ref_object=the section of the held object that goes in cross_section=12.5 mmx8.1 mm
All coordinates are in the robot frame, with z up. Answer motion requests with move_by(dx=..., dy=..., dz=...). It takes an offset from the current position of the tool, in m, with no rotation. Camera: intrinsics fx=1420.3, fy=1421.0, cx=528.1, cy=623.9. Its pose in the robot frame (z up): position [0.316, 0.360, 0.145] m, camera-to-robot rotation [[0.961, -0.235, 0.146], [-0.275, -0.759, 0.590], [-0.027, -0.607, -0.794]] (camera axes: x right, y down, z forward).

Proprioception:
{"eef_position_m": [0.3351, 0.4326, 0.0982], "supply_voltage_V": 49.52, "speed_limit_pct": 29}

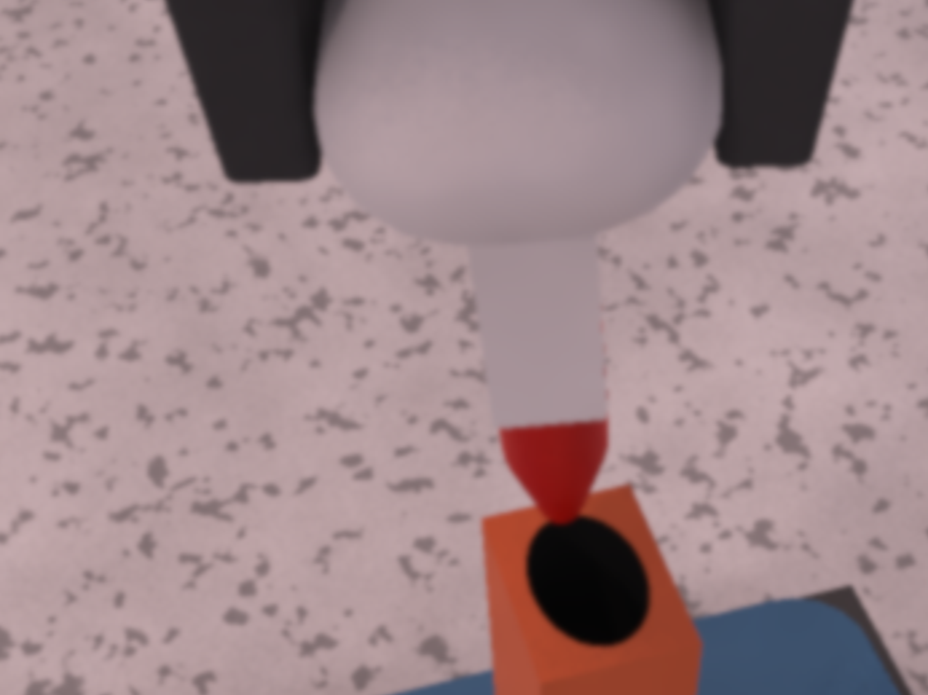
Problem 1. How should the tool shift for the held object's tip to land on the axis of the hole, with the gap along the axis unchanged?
move_by(dx=0.0009, dy=-0.0041, dz=0.0000)
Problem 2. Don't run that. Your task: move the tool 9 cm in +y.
move_by(dx=0.0000, dy=0.0900, dz=0.0000)
